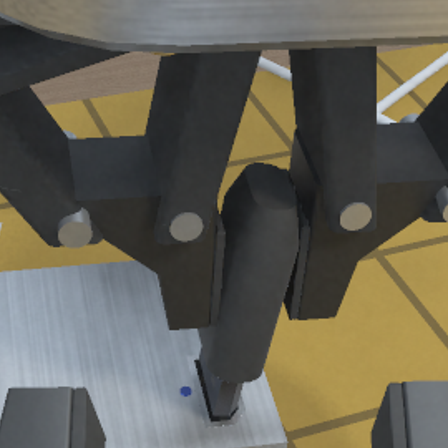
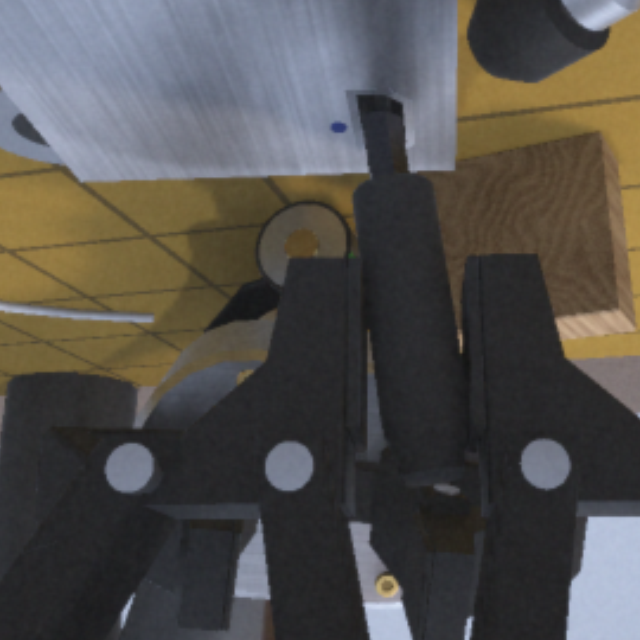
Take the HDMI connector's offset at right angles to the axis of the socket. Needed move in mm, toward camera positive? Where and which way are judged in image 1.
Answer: -1 mm

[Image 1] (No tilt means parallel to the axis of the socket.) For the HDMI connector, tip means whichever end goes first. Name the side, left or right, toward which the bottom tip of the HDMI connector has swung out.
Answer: left

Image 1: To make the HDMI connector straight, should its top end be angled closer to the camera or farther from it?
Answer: It should be angled closer to the camera.

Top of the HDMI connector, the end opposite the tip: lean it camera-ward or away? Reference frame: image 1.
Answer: Camera-ward

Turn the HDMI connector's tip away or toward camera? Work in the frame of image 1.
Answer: away
